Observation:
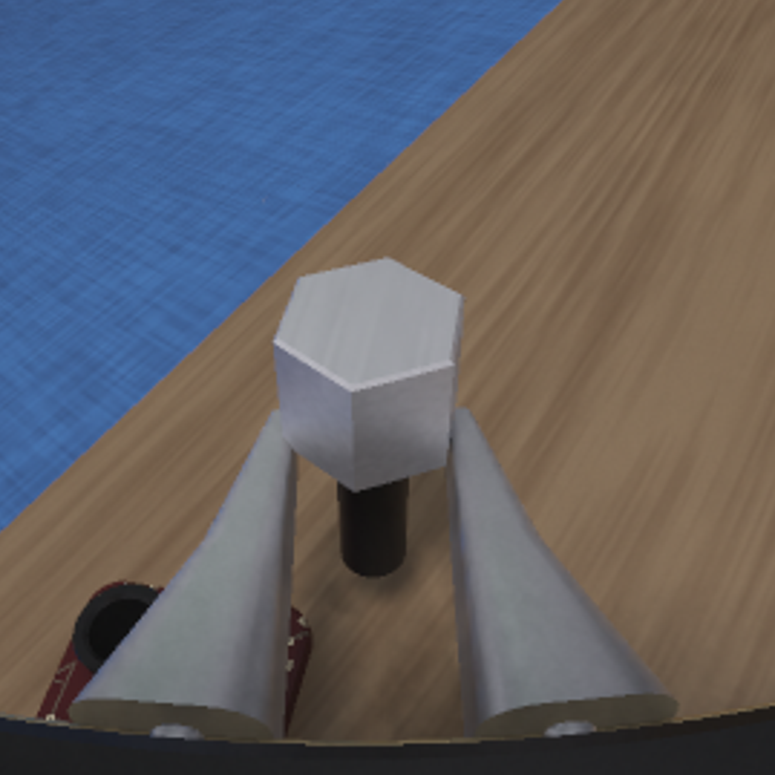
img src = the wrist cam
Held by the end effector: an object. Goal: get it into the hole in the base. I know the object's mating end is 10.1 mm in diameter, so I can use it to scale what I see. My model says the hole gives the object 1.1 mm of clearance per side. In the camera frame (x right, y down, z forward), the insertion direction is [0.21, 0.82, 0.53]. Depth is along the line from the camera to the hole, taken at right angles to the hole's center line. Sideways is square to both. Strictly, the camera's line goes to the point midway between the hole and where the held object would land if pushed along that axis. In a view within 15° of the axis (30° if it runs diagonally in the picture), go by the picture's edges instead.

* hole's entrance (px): [120, 627]
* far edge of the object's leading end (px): [358, 533]
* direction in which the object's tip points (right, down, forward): [0.01, 0.84, 0.54]
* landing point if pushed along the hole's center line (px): [376, 560]
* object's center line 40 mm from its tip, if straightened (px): [306, 379]
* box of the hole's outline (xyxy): [86, 596, 155, 659]
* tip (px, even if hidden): [373, 552]
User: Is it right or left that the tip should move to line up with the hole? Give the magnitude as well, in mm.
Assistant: left, 40.9 mm
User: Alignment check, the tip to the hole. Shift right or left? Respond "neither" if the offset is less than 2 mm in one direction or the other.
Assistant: left
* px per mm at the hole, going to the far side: 4.8
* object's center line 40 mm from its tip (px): [372, 373]
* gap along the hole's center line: 2.3 mm
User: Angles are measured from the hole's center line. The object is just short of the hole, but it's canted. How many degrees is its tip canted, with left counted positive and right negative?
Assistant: +10.0°
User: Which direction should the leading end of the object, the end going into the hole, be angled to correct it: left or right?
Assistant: right
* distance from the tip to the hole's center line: 43.2 mm
